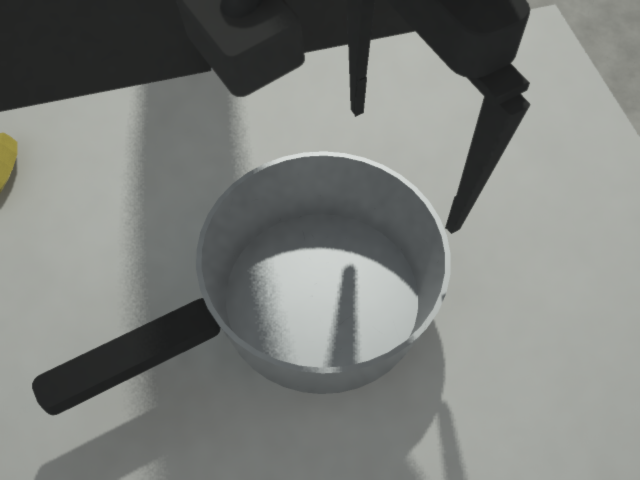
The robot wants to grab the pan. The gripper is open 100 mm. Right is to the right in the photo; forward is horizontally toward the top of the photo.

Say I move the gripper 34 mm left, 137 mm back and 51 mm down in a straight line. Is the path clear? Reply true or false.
true
